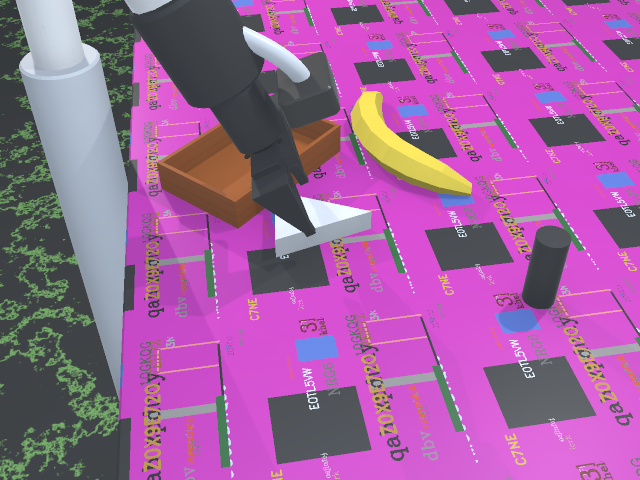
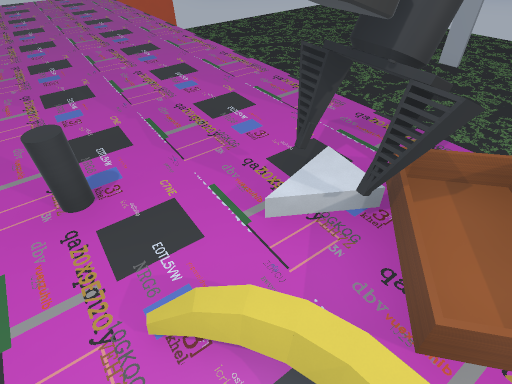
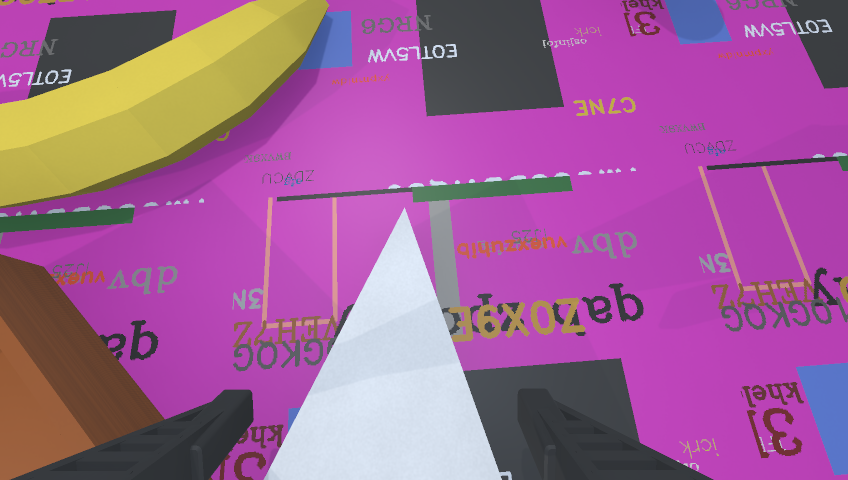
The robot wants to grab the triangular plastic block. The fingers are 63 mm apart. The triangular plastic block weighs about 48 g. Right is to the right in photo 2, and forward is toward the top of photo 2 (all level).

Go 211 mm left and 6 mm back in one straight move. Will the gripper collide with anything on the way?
No.
